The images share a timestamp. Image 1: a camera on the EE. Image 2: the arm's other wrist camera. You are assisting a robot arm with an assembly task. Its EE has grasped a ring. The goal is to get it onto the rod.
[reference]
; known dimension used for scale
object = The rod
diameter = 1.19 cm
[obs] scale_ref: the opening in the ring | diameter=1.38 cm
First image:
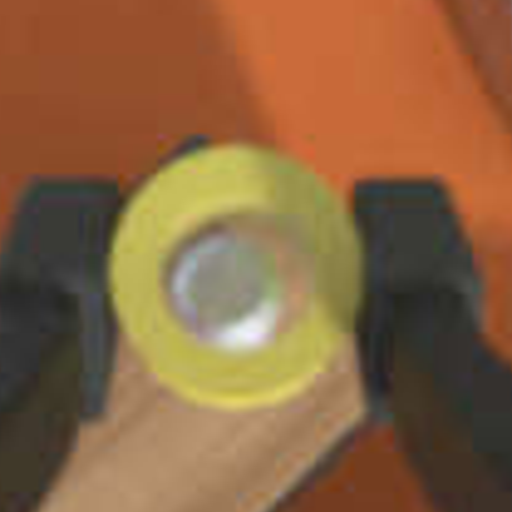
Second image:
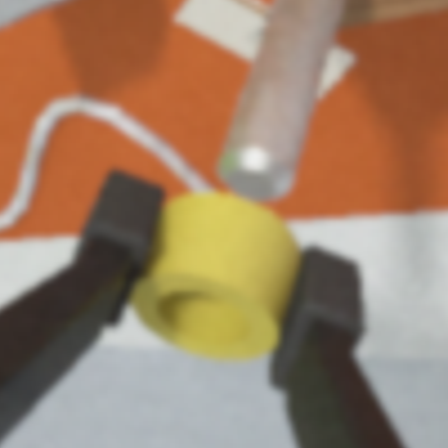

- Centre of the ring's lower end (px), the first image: (235, 293)
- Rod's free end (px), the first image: (227, 289)
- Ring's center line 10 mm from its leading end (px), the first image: (236, 278)
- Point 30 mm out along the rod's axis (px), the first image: (225, 252)
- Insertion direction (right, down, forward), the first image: [0.00, 0.24, 0.97]
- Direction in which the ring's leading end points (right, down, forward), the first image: [-0.01, 0.27, 0.96]
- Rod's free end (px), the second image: (251, 185)
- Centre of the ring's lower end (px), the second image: (230, 238)
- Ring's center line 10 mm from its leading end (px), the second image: (211, 293)
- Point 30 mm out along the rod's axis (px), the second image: (201, 344)
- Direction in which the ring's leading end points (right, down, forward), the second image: [0.23, -0.80, 0.56]
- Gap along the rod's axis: 12.3 mm
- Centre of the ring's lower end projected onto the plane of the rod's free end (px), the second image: (249, 177)
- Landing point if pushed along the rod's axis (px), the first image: (235, 305)
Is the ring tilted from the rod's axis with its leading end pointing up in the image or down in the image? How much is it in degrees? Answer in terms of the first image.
Down, 2°
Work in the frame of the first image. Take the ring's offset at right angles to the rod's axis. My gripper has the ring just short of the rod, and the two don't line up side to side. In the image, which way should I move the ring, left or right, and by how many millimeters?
Left, 0.8 mm
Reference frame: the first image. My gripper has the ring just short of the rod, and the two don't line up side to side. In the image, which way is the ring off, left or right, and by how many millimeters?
Right, 0.8 mm
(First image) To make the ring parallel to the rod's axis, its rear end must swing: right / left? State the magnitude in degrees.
Left, 1°
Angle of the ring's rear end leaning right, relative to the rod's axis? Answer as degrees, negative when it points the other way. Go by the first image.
+1
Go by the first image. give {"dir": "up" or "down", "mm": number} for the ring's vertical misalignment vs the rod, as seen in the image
{"dir": "down", "mm": 1.6}
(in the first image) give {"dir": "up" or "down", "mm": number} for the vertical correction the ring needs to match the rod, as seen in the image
{"dir": "up", "mm": 1.6}
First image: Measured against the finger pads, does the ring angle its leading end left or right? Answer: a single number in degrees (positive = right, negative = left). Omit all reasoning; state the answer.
-1
